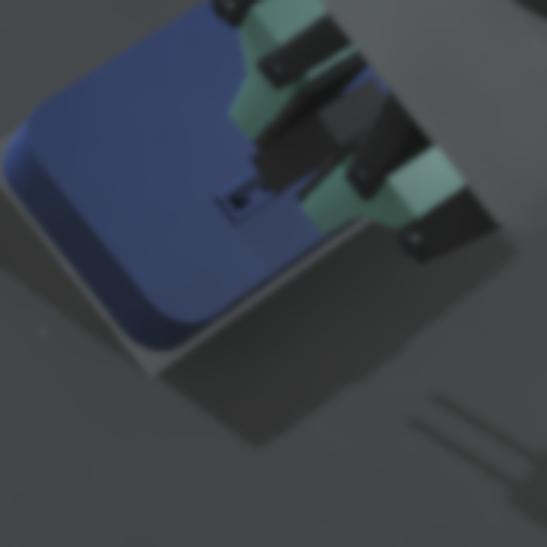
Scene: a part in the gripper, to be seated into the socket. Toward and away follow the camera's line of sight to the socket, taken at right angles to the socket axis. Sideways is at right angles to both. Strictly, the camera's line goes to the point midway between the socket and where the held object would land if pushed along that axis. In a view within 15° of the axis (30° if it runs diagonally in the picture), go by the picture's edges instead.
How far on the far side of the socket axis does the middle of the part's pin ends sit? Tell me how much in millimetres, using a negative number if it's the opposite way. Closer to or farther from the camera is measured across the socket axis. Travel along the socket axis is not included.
-3.5
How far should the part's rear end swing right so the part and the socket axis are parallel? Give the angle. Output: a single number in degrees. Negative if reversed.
-9
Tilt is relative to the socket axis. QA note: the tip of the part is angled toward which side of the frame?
Left
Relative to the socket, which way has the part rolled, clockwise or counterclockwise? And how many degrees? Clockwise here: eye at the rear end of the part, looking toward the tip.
1 deg clockwise
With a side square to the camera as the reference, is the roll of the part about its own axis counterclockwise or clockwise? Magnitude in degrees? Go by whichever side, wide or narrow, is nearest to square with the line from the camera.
1 deg clockwise
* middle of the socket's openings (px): (252, 190)
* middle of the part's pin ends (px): (253, 184)
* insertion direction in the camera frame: [-0.30, 0.43, 0.85]
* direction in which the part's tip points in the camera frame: [-0.44, 0.36, 0.82]
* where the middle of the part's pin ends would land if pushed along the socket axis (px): (240, 199)
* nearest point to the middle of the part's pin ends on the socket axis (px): (265, 176)
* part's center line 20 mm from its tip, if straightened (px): (294, 139)
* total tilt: 9 deg
